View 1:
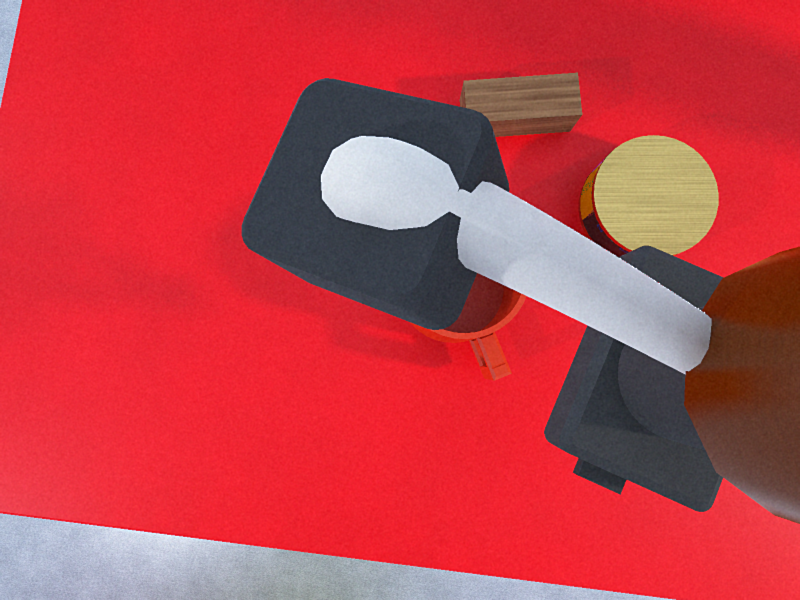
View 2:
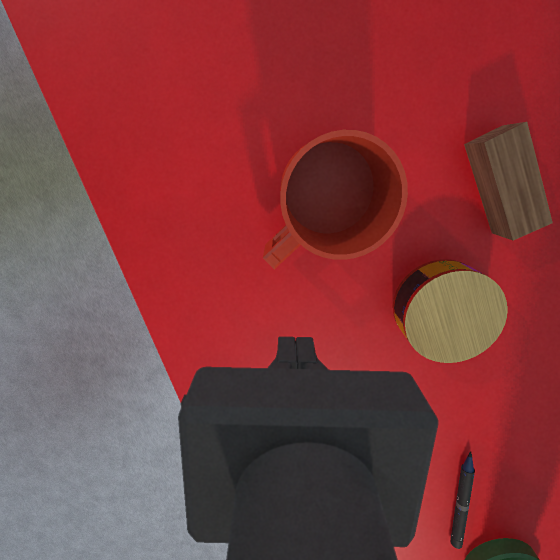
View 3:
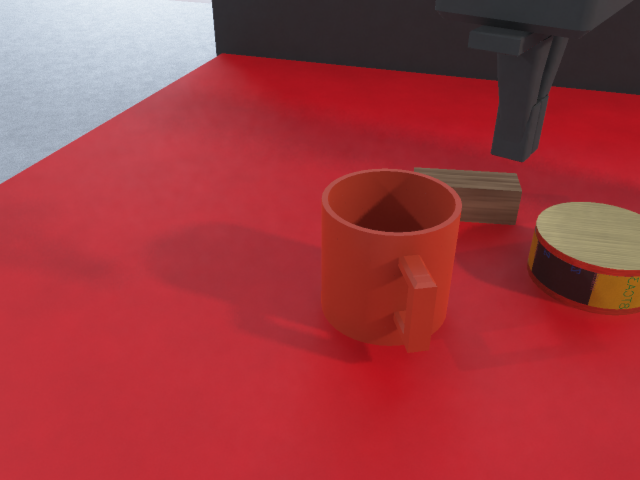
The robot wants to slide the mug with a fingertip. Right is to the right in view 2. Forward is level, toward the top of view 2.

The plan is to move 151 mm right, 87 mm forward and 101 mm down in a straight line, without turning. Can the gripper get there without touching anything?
Yes
